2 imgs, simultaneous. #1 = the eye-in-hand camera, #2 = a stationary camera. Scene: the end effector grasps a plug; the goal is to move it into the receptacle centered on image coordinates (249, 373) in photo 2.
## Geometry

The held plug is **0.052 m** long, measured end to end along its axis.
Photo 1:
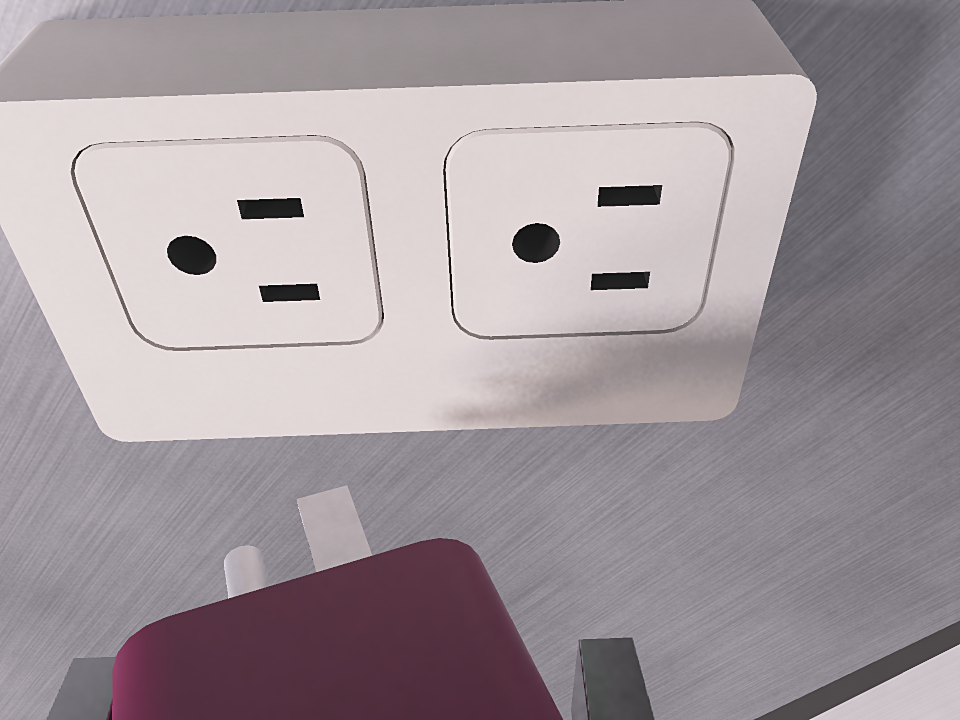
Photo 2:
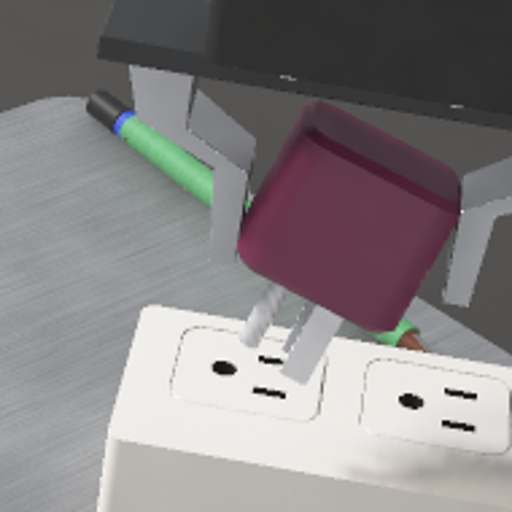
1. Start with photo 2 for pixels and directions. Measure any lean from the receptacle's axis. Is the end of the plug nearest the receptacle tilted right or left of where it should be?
left
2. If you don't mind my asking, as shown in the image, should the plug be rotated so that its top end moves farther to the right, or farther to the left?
Its top end should move 19° farther to the left.
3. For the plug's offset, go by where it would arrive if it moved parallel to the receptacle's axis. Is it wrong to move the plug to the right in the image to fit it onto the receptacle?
Yes
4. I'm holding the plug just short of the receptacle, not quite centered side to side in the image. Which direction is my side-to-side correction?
Leftward.
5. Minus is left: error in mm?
4.1 mm
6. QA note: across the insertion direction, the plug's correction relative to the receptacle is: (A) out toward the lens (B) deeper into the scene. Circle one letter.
B
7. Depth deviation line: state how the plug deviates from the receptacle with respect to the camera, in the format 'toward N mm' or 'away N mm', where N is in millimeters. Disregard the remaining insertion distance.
toward 28.2 mm
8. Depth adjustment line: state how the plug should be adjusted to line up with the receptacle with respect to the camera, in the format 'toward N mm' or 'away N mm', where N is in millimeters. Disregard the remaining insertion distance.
away 28.2 mm
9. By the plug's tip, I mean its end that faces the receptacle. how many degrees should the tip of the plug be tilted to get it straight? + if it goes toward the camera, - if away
-11°
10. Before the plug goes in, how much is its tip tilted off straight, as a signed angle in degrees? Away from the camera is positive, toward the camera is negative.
-11°
